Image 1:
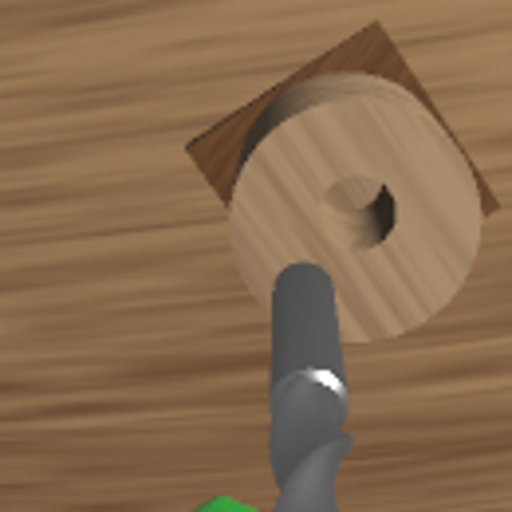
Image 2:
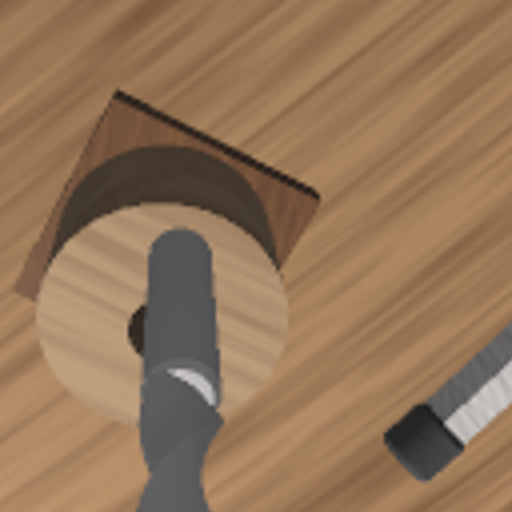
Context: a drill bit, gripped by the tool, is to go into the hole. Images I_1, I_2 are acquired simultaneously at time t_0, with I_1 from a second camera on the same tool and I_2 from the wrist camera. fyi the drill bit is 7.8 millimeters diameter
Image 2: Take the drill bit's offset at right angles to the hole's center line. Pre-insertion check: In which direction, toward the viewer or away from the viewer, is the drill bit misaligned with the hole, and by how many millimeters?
Toward the viewer, 12 mm

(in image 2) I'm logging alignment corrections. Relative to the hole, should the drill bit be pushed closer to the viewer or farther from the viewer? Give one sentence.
It should be pushed farther from the viewer.

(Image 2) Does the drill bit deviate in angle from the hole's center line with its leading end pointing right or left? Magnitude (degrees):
0 degrees
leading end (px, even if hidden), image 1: (303, 289)
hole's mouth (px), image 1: (357, 213)
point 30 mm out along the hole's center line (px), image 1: (376, 285)
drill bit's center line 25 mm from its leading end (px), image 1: (307, 361)
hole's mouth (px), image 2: (166, 331)
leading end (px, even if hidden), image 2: (180, 255)
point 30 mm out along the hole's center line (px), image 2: (164, 449)
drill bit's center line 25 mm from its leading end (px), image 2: (180, 341)
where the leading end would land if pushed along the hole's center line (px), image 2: (180, 248)
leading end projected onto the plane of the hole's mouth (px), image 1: (302, 284)
